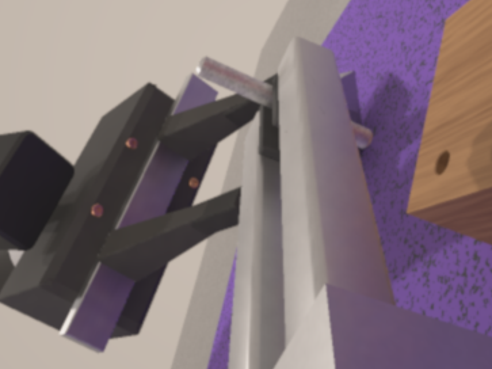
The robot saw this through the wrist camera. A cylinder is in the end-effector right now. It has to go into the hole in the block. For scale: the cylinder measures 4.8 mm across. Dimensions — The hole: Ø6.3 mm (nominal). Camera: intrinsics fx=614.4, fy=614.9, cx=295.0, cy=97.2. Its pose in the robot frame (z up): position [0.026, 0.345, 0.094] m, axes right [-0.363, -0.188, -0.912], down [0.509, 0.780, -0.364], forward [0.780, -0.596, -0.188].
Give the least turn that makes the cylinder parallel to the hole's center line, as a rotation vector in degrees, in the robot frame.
[-1, 2, 0]

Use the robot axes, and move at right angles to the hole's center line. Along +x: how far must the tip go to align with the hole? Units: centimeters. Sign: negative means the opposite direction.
+0.21

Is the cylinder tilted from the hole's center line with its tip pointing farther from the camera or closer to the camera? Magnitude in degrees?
1° farther

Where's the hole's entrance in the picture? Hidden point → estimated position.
[442, 162]

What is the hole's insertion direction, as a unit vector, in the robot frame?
[0.00, 0.00, -1.00]

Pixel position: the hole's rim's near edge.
[447, 164]

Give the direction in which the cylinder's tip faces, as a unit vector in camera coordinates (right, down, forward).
[0.89, 0.40, 0.20]

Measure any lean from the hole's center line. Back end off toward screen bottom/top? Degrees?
Toward screen top, 2°

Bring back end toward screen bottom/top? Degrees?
Toward screen bottom, 2°

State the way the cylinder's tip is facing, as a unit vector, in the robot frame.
[0.03, 0.03, -1.00]

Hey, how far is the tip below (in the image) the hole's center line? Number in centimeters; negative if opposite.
+0.15

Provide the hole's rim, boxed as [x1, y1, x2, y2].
[435, 150, 449, 174]

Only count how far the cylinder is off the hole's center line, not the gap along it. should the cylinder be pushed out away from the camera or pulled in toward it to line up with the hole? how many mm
pushed out away from the camera, 3.7 mm

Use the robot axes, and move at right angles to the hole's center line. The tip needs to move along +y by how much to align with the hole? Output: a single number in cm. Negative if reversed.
-0.35

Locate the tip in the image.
[369, 140]

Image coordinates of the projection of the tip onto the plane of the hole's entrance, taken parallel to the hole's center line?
[446, 170]

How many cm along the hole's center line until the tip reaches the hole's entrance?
2.08 cm
